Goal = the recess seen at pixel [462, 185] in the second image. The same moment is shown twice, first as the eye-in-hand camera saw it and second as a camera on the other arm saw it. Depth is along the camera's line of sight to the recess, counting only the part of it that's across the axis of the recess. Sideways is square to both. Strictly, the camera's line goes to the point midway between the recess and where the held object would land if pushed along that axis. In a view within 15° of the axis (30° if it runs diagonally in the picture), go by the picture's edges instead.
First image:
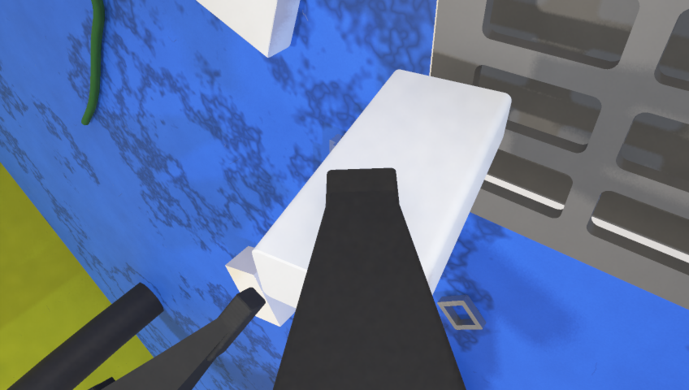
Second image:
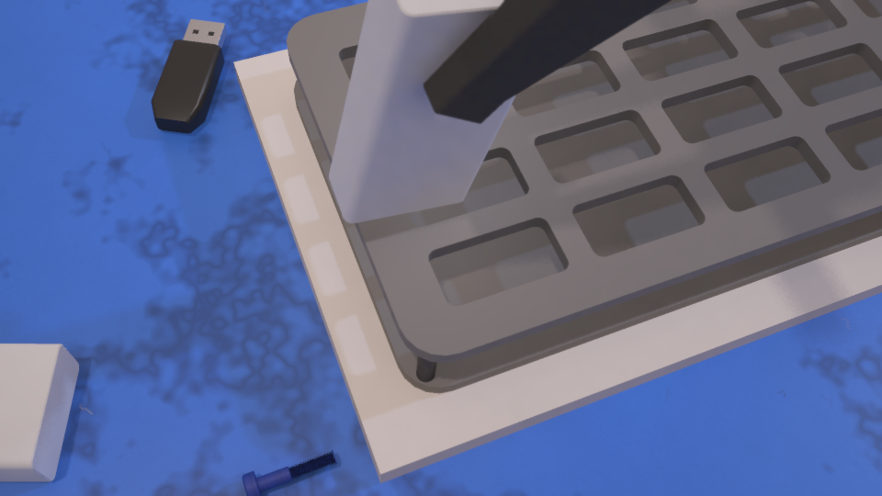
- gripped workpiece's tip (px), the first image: (447, 105)
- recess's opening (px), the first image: (528, 108)
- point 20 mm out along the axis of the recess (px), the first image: (496, 144)
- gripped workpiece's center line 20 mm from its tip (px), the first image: (421, 148)
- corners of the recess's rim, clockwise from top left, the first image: (476, 62), (604, 99), (583, 155), (467, 115)
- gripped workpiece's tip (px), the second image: (397, 187)
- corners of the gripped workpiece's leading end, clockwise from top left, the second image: (326, 171), (445, 151), (466, 201), (345, 225)
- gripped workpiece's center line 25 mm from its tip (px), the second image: (419, 125)
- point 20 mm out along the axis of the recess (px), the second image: (469, 139)
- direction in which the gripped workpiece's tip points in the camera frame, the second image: [-0.24, 0.48, 0.84]
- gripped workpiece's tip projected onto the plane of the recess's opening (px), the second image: (397, 207)
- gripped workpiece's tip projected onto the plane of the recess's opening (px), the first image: (464, 90)
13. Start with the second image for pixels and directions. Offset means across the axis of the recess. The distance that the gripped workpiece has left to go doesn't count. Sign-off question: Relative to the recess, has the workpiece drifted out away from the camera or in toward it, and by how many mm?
In toward the camera, 8.7 mm
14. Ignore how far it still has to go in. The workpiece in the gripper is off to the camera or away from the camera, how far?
To the camera, 8.7 mm.
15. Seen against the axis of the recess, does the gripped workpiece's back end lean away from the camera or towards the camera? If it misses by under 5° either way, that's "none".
none
